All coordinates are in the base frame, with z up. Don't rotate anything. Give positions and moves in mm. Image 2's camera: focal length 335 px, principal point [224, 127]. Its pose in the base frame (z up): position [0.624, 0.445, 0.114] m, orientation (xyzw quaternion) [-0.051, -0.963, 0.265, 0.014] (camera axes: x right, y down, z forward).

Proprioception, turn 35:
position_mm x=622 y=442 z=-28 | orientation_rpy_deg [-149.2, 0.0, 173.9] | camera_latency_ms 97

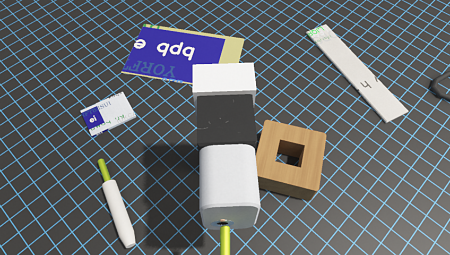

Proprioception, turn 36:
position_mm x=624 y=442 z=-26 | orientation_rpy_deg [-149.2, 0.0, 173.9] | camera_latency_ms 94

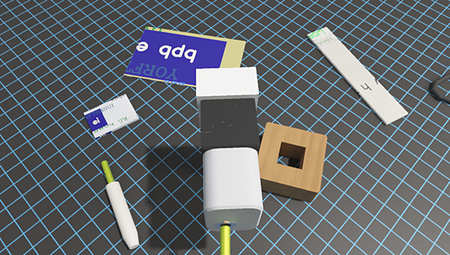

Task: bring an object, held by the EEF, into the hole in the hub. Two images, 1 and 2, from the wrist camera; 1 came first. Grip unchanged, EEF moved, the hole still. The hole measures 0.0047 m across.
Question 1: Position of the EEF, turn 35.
x=622 y=442 z=-28
